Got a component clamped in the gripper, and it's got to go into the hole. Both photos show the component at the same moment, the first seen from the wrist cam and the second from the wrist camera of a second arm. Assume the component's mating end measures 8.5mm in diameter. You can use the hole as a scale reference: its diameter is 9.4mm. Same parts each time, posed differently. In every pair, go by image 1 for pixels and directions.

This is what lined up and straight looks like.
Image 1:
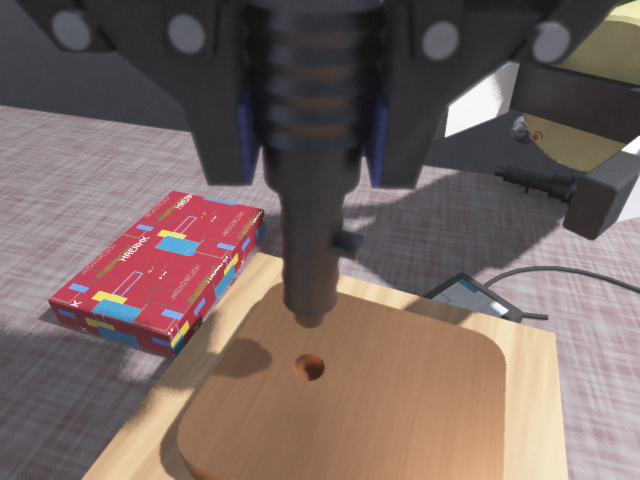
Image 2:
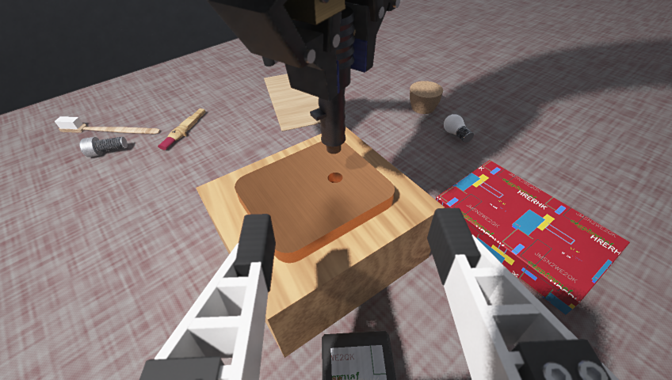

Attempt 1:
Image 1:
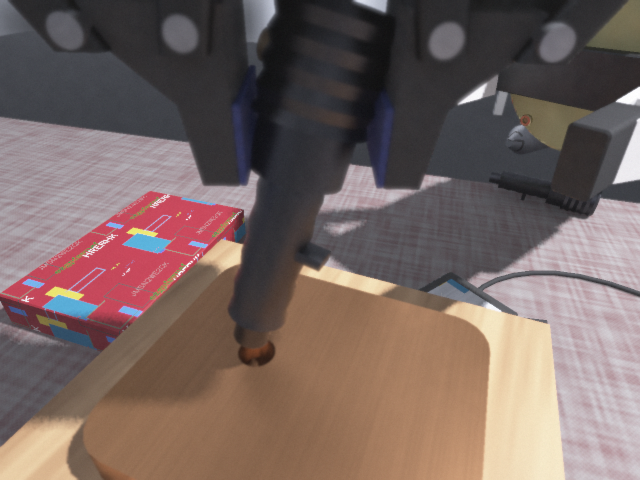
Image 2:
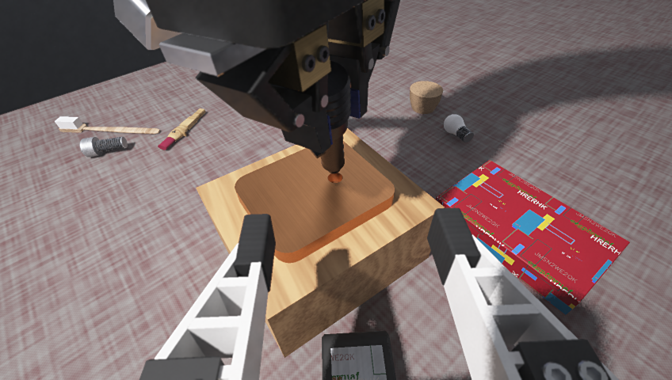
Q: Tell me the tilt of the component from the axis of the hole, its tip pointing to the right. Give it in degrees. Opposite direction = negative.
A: -16

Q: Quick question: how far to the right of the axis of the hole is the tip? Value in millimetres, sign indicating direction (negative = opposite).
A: -1.1

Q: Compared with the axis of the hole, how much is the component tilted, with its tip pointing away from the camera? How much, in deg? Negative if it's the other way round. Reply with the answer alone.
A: -5

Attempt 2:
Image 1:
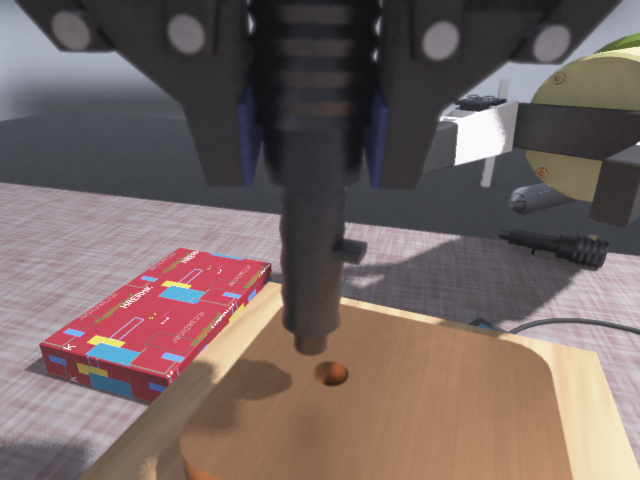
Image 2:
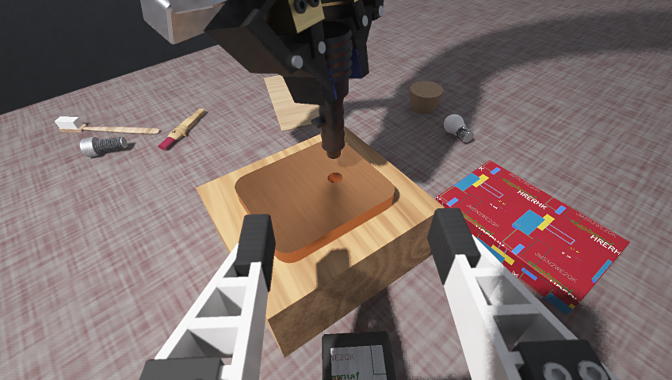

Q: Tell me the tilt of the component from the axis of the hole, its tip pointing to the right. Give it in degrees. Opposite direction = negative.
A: 0

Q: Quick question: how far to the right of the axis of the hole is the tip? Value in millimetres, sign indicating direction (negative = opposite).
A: -5.2

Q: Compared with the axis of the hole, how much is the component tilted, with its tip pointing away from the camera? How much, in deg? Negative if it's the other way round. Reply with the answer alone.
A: 1

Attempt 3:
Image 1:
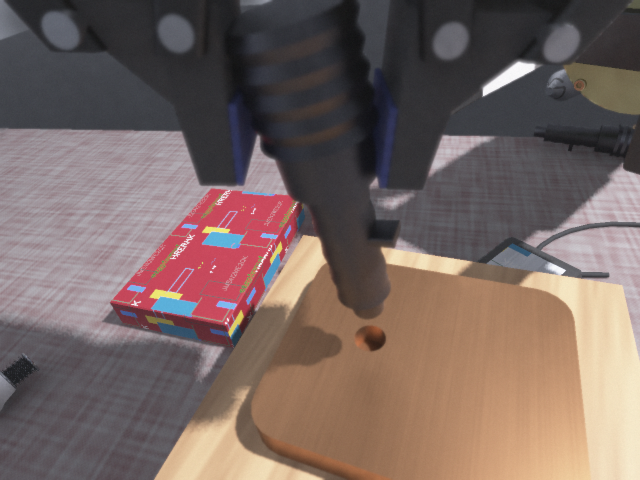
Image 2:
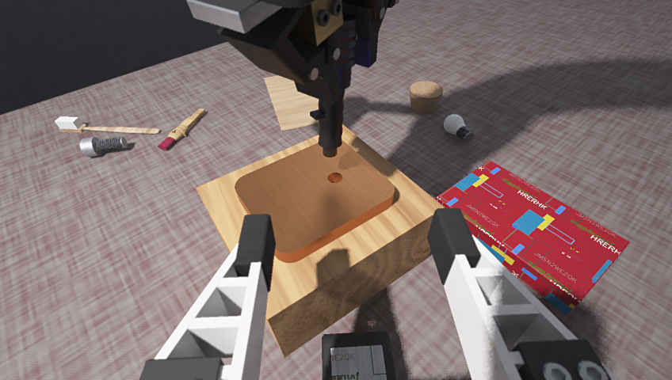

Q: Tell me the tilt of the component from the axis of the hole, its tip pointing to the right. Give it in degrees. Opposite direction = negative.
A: 8

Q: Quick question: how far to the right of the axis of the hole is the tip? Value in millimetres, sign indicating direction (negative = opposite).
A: 0.0

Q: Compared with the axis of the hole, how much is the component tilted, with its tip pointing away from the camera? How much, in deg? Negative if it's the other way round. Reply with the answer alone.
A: 2

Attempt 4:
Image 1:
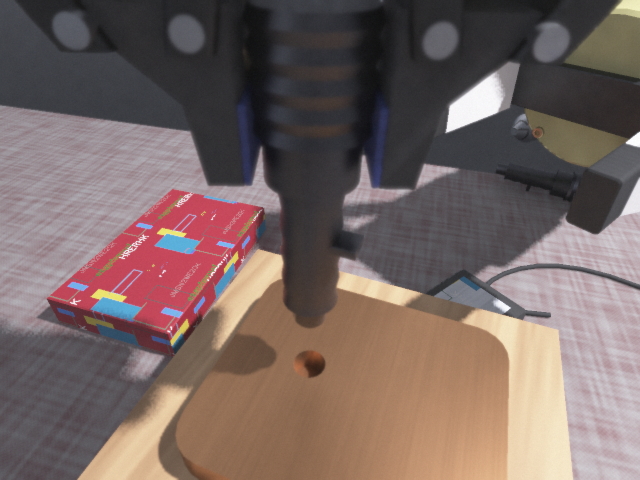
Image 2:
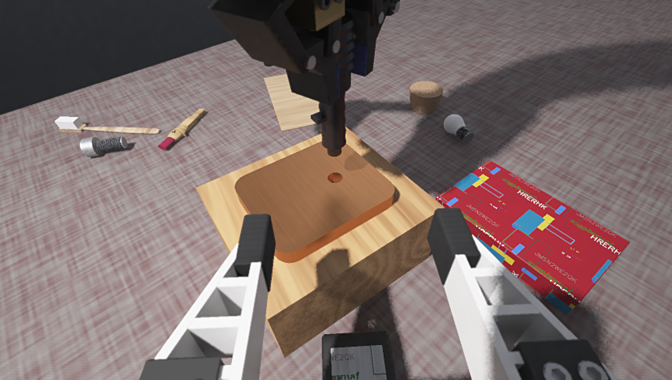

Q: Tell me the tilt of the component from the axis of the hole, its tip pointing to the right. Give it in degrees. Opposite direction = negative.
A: 0

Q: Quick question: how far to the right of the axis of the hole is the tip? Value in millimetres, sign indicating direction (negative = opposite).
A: -0.1

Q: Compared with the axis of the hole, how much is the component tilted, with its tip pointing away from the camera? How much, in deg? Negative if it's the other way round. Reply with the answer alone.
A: 0
